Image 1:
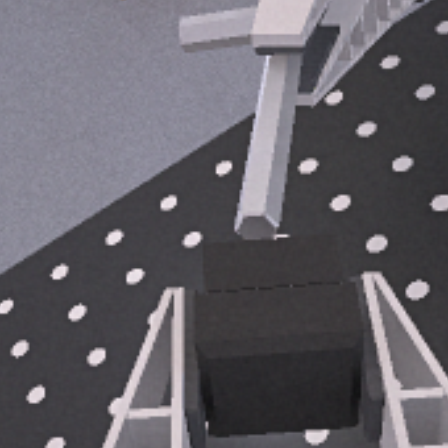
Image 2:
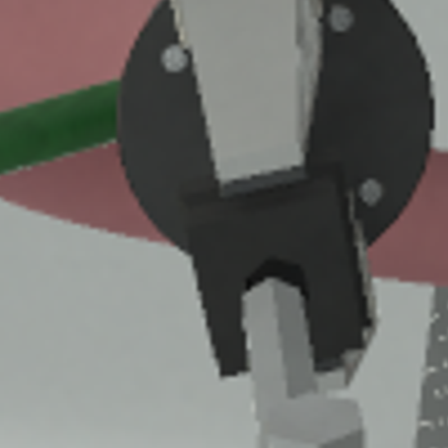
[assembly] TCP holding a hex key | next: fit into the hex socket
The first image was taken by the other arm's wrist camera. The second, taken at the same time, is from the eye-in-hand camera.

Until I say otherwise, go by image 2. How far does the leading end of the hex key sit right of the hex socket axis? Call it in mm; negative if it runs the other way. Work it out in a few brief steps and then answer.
Tip at [272, 305], hex socket at [277, 288]
Gap along the axis ≈ 13.1 mm
Pushed straight in, it lands at [271, 277]
Its miss has a component of 5.5 px left
Scale that way ≈ 7.53 px/mm
Offset = 5.5 / 7.53 = 0.7 mm
So: -0.7
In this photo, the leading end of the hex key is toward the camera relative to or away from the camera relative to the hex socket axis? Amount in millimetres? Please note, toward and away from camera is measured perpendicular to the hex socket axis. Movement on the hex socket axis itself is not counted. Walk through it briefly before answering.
Image 2: tip at [272, 305], hex socket at [277, 288]
Image 1: tip at [256, 229], hex socket at [271, 282]
Let g be the gap along the axis, d the offset away from image 2's camera, and s the offset to the right in image 2
s ≈ -0.7 mm
In image 2 it looks 2.1 mm out along the axis: 0.27 g + 0.96 d + 0.01 s = 2.1
In image 1 it looks 9.7 mm out along the axis: 0.71 g + 0.09 d - 0.7 s = 9.7
Solving: g = 13.2 mm, d = -1.5 mm
So: 1.5 mm toward
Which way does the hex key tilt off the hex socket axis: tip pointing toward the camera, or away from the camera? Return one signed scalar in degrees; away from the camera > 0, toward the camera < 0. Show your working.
Tip at [272, 305]
30 mm back along its center line: [288, 425]
If it were straight, that would be at [274, 386]
The difference has a component of 40.8 px away from the camera
At about 8.69 px/mm, that's 40.8 / 8.69 = 4.7 mm
Its back end leans asin(4.7 / 30) = 9° that way, so its tip points toward the camera
So: -9
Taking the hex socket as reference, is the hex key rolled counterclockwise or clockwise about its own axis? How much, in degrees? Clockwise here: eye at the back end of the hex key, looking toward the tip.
8° clockwise
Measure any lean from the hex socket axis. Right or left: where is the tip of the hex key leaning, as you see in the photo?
left
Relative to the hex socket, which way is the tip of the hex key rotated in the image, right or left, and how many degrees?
Left, 3 degrees
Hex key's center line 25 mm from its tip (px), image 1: [269, 145]
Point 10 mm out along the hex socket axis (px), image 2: [278, 310]
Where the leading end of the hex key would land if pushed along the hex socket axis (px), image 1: [260, 281]
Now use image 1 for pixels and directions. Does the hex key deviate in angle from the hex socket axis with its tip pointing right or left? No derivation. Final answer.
Left
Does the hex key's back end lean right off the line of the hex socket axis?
Yes
